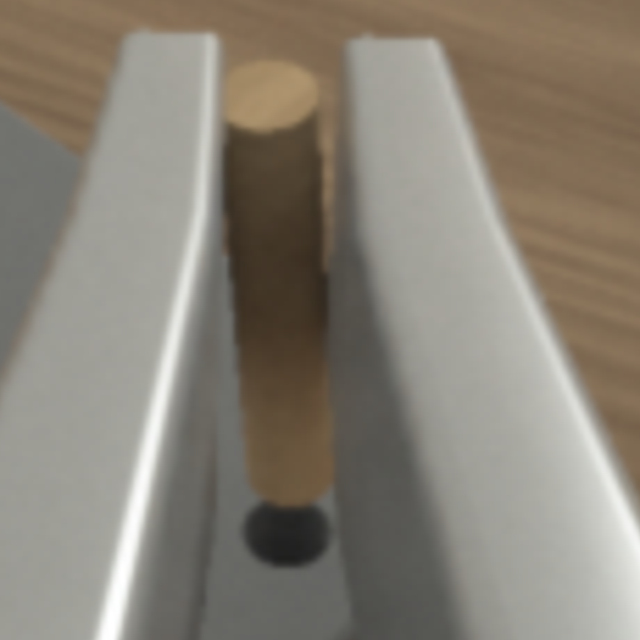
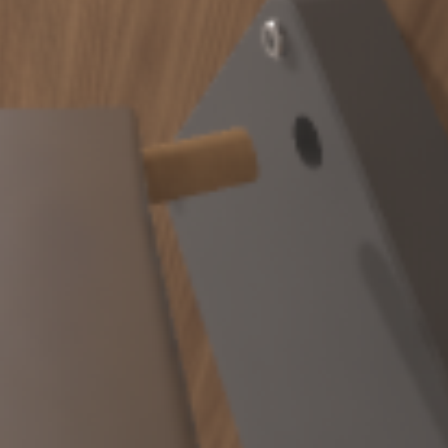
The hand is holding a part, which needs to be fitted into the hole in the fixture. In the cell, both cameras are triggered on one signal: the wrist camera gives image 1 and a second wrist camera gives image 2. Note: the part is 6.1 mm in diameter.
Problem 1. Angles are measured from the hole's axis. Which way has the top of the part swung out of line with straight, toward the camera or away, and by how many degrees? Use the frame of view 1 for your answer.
Away from the camera, 3.5°

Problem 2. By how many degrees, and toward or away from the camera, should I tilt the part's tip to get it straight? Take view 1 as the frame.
3.5 degrees, away from the camera.

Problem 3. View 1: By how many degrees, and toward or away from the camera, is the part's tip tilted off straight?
3.5 degrees, toward the camera.

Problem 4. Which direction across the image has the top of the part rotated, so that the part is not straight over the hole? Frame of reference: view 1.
Left

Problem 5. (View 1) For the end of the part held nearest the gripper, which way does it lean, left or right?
left
